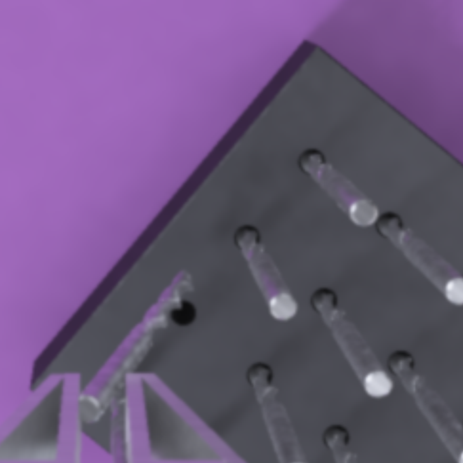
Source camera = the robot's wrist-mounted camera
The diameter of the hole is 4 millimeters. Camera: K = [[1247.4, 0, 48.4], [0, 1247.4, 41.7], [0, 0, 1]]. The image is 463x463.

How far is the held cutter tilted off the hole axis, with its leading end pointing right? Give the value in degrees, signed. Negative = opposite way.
17
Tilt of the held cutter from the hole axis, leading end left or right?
Right
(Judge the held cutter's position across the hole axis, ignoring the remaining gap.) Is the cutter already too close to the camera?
Yes
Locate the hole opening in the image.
(183, 313)
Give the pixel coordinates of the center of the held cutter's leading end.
(186, 279)
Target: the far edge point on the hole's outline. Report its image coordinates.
(186, 325)
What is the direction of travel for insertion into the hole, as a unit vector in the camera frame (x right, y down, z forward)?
[0.04, -0.07, 1.00]
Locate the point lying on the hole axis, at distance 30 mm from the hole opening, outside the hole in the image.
(199, 381)
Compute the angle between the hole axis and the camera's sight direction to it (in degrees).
17°
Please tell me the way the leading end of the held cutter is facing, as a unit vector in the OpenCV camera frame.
[0.33, -0.11, 0.94]
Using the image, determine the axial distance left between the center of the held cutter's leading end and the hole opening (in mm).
6 mm
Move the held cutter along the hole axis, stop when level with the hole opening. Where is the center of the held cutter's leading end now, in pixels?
(184, 269)
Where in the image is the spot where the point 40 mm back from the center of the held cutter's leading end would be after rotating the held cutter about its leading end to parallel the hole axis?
(212, 372)
